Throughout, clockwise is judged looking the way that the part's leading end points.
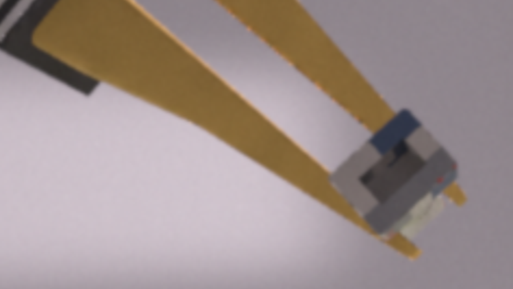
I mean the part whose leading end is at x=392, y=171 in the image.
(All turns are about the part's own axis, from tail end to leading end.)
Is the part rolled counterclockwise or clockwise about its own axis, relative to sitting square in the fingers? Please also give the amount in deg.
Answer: Counterclockwise, 7°
